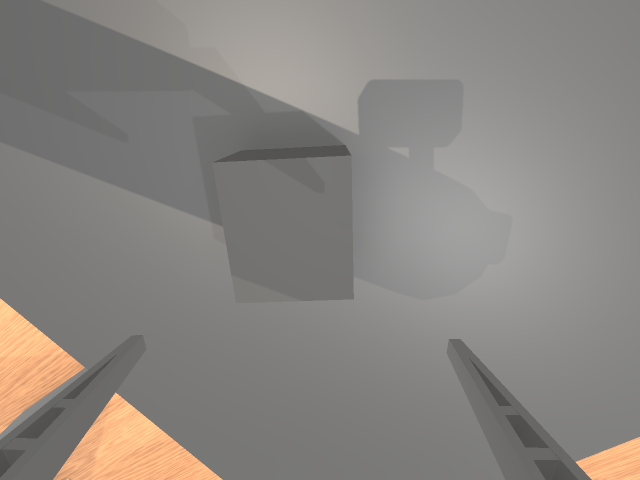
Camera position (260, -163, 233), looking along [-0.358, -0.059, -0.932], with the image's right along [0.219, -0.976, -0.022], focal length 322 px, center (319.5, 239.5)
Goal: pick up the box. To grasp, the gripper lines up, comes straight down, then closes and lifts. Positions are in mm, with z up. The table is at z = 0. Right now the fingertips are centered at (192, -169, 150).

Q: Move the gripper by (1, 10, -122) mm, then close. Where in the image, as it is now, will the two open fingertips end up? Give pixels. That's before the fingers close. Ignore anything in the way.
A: (226, 218) and (370, 218)

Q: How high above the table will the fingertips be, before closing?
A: 28 mm

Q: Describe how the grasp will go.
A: It's held firmly, and lifts cleanly.

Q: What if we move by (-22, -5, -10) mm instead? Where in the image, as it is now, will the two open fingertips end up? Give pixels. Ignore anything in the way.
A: (172, 375) and (430, 379)
